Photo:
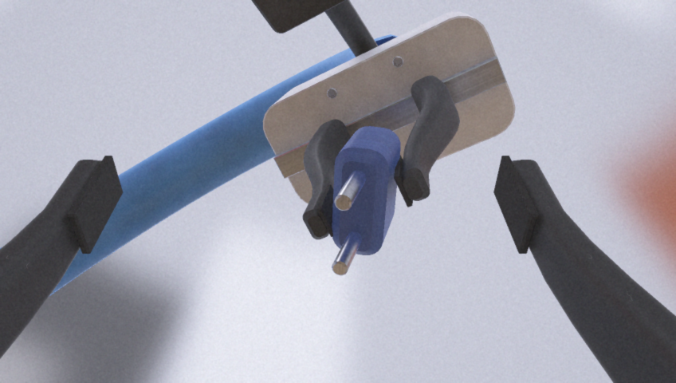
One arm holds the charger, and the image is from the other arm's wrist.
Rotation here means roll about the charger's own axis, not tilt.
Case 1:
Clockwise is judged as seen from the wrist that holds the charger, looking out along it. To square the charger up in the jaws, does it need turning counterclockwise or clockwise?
Clockwise
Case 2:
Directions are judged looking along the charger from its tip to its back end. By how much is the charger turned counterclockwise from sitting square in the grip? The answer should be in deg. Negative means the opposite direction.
-29
